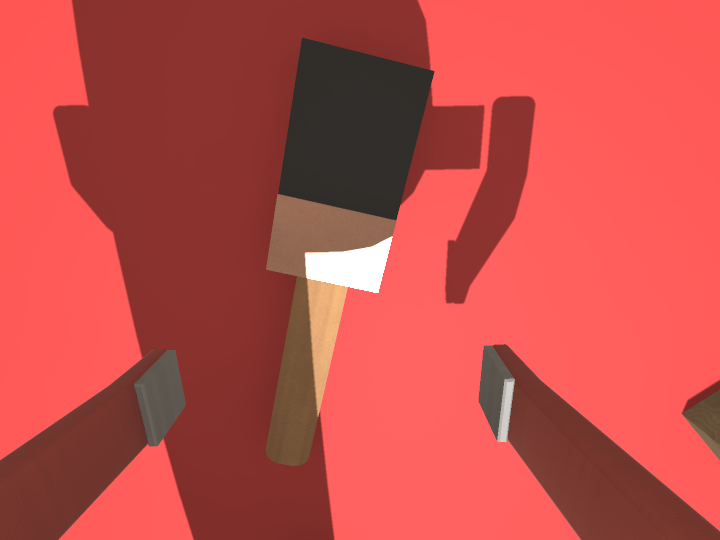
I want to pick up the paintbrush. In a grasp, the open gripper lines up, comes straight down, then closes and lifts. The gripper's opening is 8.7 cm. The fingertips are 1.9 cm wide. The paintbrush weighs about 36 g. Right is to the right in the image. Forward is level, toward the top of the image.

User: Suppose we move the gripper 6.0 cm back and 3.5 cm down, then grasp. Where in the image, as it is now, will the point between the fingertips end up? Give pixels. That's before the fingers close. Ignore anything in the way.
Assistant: (340, 449)

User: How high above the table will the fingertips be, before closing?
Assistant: 0.6 cm

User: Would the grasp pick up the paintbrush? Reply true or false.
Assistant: true

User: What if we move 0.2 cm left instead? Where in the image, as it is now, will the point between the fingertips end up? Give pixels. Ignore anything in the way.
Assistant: (324, 375)

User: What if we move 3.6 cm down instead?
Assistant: (337, 320)

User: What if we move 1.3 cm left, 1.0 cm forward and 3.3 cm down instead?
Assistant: (301, 299)

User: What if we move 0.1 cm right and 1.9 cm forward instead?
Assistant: (334, 315)

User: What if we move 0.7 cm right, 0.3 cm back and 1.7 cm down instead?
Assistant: (354, 354)

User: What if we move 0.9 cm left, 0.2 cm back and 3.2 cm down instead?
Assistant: (312, 331)
